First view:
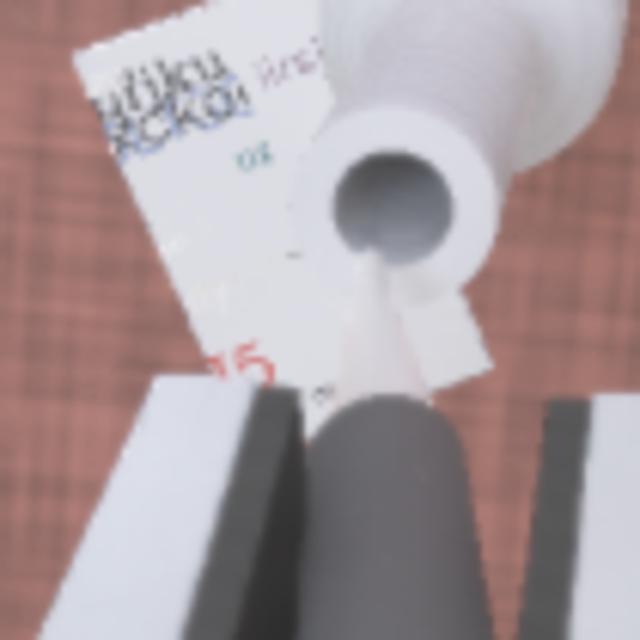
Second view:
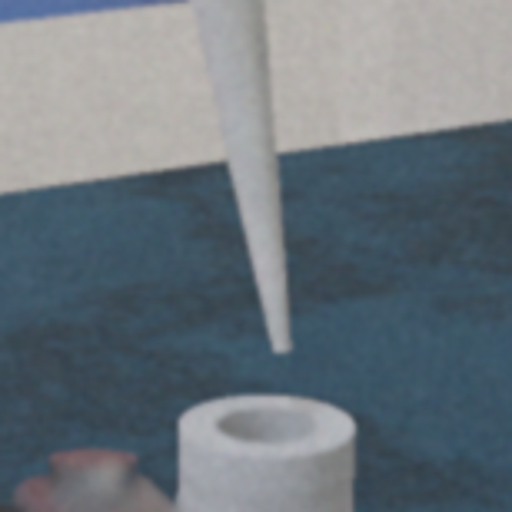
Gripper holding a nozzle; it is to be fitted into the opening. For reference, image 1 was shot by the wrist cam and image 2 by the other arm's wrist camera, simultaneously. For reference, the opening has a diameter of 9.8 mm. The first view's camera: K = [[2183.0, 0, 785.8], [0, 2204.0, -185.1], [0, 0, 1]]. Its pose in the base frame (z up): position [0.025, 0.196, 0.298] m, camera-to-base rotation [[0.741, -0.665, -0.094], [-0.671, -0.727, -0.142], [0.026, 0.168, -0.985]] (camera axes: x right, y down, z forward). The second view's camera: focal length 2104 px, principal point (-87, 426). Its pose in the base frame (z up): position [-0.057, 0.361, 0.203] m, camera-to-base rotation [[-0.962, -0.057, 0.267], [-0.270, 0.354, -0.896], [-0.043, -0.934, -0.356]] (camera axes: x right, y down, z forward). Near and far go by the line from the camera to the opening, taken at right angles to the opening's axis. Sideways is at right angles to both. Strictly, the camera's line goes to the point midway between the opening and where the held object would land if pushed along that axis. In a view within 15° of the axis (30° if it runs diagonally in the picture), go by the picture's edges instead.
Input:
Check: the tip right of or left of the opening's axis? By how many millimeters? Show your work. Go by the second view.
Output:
Tip at (282, 350), opening at (266, 425)
Gap along the axis ≈ 7.7 mm
Pushed straight in, it lands at (281, 424)
Its miss has a component of 14.6 px right
Scale that way ≈ 10.48 px/mm
Offset = 14.6 / 10.48 = 1.4 mm
=> right, 1.4 mm
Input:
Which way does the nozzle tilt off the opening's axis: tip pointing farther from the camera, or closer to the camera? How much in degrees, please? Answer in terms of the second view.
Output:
closer, 6 degrees
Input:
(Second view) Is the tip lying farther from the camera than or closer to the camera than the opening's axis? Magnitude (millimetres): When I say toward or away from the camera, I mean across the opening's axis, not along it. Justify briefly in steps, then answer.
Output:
The second view: tip at (282, 350), opening at (266, 425)
The first view: tip at (369, 259), opening at (393, 208)
Let g be the gap along the axis, d the offset away from the second view's camera, and s the offset to the right in the second view
s ≈ 1.4 mm
In the second view it looks 7.3 mm out along the axis: 0.93 g + 0.36 d = 7.3
In the first view it looks -0.1 mm across the axis (right is positive): 0.95 d - 0.3 s = -0.1
Solving: g = 7.7 mm, d = 0.3 mm
=> farther, 0.3 mm
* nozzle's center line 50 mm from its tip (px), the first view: (388, 534)
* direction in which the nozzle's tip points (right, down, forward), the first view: [-0.21, -0.11, 0.97]
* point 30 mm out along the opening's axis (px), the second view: (271, 122)
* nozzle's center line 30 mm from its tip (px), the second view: (234, 39)
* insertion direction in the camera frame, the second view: [0.04, 0.93, 0.36]
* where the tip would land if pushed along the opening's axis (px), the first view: (385, 223)
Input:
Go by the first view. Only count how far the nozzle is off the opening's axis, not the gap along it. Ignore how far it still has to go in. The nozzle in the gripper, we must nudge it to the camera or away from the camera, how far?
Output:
To the camera, 1.4 mm.
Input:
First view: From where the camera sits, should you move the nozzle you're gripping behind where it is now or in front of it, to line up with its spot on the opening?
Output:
In front
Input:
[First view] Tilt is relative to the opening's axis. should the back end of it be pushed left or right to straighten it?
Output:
left
